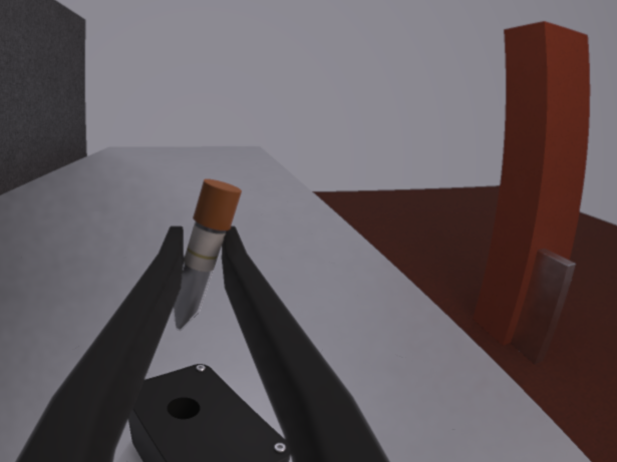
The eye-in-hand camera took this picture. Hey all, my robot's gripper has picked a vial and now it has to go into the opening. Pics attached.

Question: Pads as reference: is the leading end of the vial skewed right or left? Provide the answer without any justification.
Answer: left

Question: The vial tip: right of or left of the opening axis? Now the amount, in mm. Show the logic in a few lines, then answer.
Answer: Leading end at (178, 328), opening at (183, 408)
Gap along the axis ≈ 44.8 mm
Pushed straight in, it lands at (181, 407)
Its miss has a component of 1.7 px left
Scale that way ≈ 2.25 px/mm
Offset = 1.7 / 2.25 = 0.8 mm
Answer: left, 0.8 mm

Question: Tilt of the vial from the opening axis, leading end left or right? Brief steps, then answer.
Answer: Leading end at (178, 328)
50 mm back along its center line: (214, 212)
If it were straight, that would be at (174, 207)
The difference has a component of 39.7 px right
At about 2.87 px/mm, that's 39.7 / 2.87 = 13.8 mm
Its top leans asin(13.8 / 50) = 16° that way, so its leading end points left
Answer: left

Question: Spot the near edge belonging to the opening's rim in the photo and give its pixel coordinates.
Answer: (184, 419)

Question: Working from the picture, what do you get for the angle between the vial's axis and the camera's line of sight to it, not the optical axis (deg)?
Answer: 57 degrees

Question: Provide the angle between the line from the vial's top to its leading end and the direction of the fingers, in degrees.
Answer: 95 degrees
